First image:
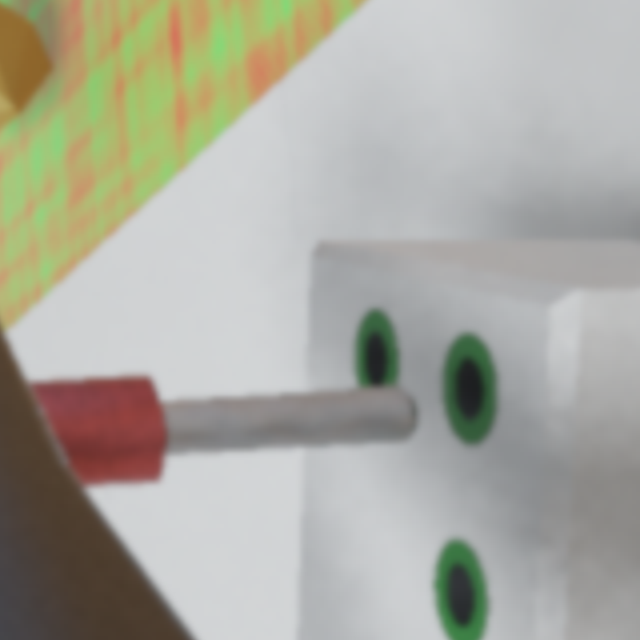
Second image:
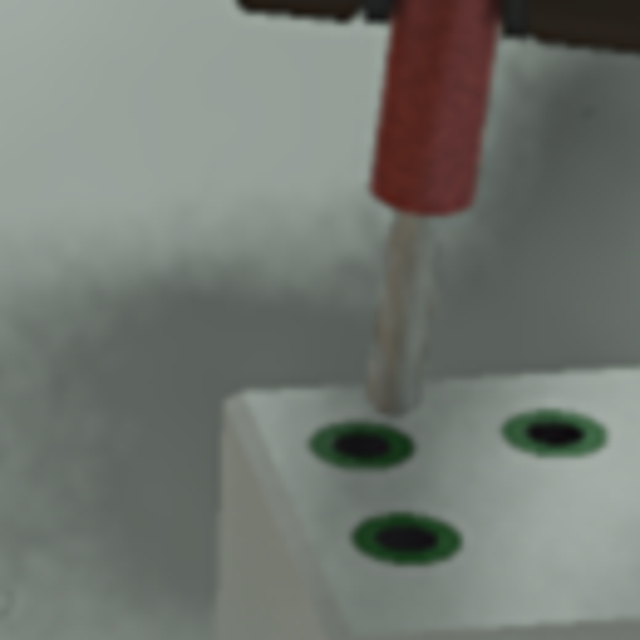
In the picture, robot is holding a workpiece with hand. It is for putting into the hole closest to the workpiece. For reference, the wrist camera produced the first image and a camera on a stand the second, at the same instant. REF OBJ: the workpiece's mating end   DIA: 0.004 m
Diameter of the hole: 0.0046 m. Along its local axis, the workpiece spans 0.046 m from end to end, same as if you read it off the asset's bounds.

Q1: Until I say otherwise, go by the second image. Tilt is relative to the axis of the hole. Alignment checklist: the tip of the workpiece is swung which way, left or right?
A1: left
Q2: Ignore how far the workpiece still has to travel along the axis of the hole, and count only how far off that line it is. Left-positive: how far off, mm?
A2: -2.1 mm
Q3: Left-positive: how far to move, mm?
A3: 2.1 mm
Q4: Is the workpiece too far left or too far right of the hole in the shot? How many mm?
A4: Right, 2.1 mm
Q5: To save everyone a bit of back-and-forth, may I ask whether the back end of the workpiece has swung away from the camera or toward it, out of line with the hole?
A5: Toward
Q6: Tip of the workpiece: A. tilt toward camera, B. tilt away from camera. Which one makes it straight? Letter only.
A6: A
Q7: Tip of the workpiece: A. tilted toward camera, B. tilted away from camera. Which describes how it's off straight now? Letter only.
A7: B
